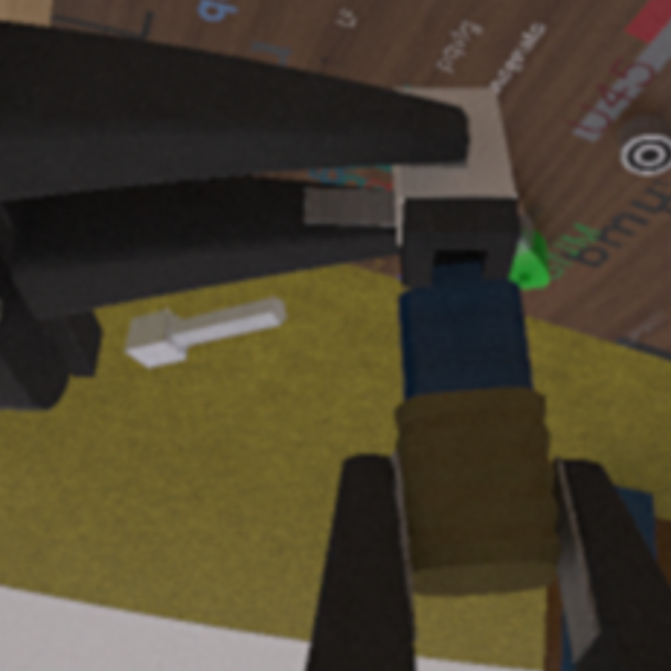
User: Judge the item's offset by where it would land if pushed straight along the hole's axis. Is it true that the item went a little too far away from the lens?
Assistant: No
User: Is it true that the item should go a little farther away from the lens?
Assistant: Yes
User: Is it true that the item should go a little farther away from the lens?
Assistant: Yes
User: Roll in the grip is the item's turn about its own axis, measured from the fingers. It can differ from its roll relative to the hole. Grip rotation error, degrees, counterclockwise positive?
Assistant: +16.4°
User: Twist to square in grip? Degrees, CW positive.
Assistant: +16.4°
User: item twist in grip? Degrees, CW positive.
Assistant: -16.4°
